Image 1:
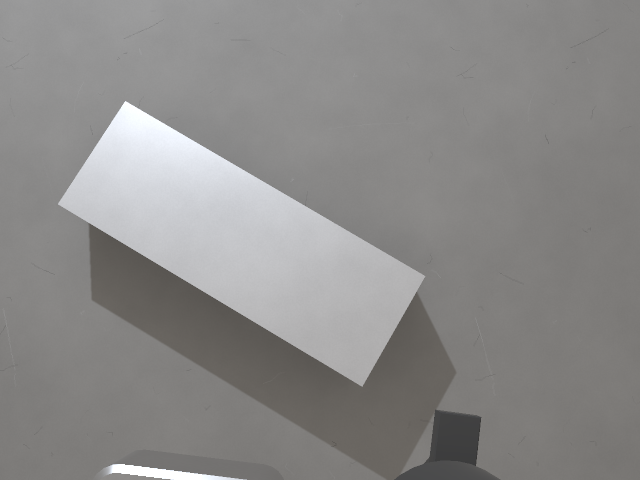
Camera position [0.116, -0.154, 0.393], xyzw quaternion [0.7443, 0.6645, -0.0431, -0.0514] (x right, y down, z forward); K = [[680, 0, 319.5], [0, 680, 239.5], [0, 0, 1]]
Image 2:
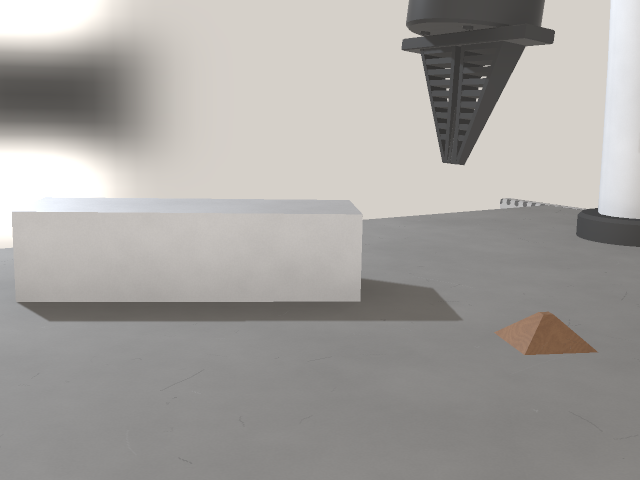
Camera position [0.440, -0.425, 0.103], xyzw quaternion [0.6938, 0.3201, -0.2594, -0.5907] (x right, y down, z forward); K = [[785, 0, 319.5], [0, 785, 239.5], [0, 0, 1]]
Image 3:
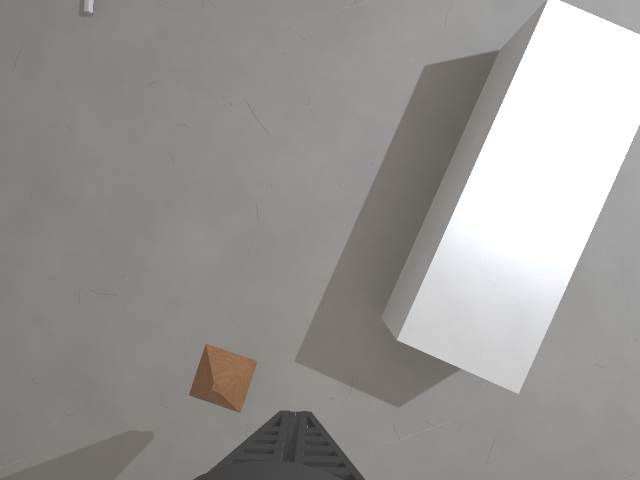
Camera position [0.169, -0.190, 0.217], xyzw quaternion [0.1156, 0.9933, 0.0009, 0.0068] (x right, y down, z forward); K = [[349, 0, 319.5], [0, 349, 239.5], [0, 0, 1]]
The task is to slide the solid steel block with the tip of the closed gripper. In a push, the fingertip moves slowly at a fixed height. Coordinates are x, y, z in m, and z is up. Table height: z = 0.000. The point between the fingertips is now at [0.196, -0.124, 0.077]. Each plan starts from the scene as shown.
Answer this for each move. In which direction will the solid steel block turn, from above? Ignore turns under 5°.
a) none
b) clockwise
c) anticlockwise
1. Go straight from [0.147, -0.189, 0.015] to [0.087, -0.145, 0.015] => c
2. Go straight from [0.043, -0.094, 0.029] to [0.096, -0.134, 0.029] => b
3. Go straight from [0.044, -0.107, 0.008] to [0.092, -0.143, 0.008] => b
